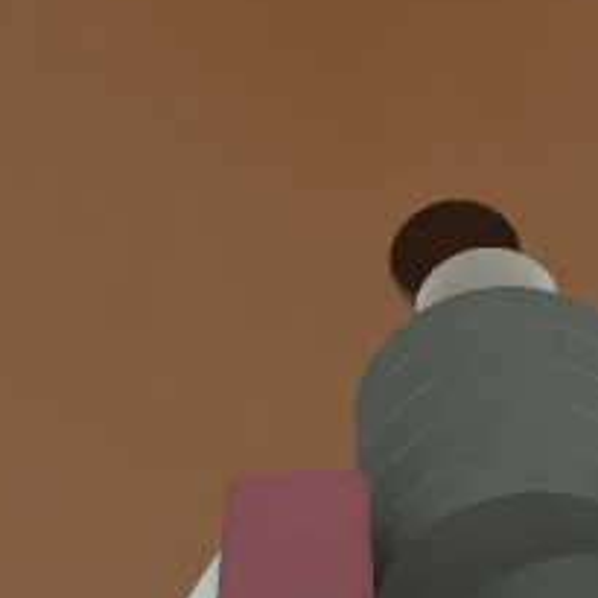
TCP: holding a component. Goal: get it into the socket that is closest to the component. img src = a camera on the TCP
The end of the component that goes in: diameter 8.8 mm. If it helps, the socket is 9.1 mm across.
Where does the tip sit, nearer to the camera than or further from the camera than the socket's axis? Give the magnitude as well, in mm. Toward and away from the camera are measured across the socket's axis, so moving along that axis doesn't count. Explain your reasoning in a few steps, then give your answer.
Tip at (487, 310), socket at (455, 260)
Gap along the axis ≈ 17.9 mm
Pushed straight in, it lands at (463, 190)
Its miss has a component of 67.2 px nearer to the camera
Scale that way ≈ 13.39 px/mm
Offset = 67.2 / 13.39 = 5.0 mm
Answer: 5.0 mm nearer

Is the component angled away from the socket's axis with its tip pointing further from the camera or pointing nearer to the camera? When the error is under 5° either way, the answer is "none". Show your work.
If it were straight, the component would be seen about 27° from end-on
It's seen about 28° from end-on
Its tail end leans 28 - 27 = 1° further from the camera, so its tip points nearer to the camera
Answer: none

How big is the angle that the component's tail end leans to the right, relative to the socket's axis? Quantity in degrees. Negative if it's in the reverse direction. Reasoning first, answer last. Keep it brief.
Tip at (487, 310)
20 mm back along its center line: (513, 493)
If it were straight, that would be at (523, 488)
The difference has a component of 10.7 px to the left
At about 19.62 px/mm, that's 10.7 / 19.62 = 0.5 mm
Its tail end leans asin(0.5 / 20) = 1° that way, so its tip points to the right
Answer: -1

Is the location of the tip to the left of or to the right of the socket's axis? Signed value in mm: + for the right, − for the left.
1.4

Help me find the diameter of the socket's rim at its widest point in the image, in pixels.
133

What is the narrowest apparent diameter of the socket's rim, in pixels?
119

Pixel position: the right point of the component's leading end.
(556, 298)

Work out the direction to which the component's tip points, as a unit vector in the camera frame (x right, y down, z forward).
[-0.02, -0.51, 0.86]

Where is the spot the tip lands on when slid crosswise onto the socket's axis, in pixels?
(478, 386)
